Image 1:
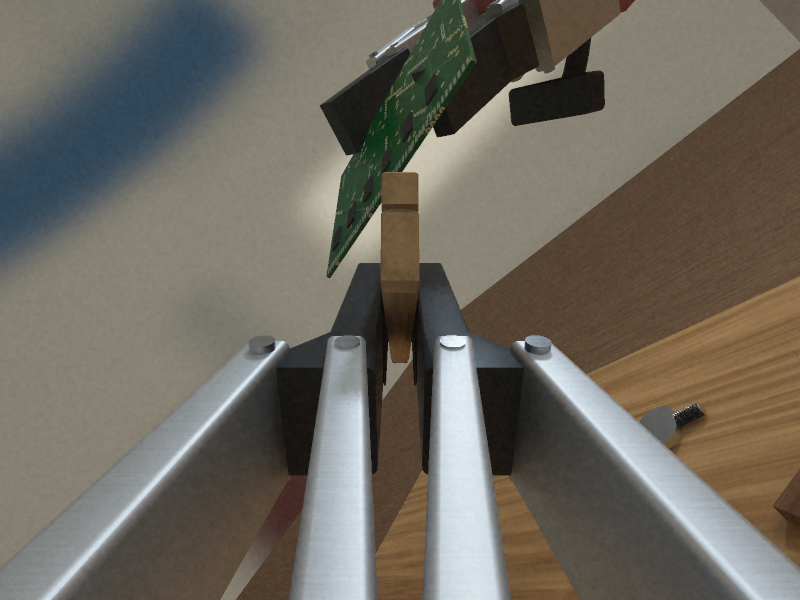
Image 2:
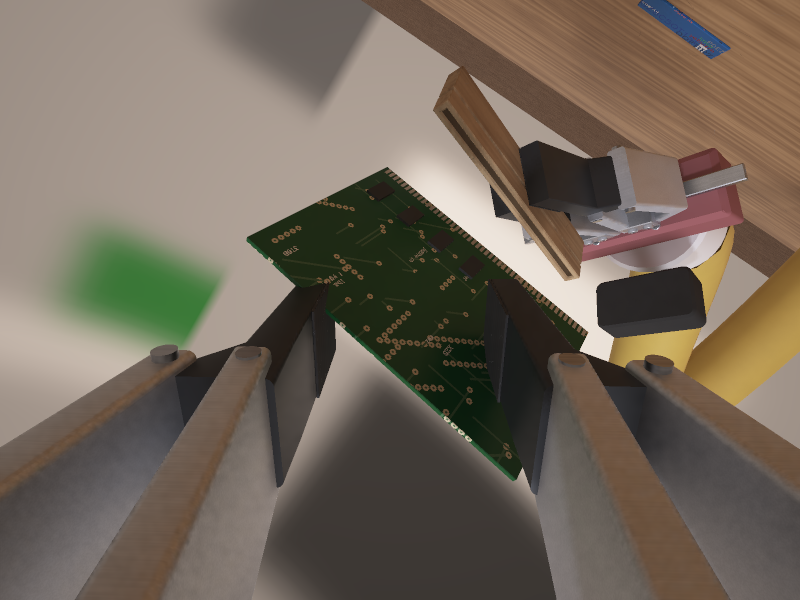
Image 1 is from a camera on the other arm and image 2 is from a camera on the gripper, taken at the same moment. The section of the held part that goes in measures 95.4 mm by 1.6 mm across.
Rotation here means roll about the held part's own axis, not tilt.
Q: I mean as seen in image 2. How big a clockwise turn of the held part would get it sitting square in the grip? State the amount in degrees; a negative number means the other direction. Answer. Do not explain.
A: -27
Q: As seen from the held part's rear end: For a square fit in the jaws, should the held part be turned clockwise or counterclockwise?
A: counterclockwise
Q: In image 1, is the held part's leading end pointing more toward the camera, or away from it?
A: toward
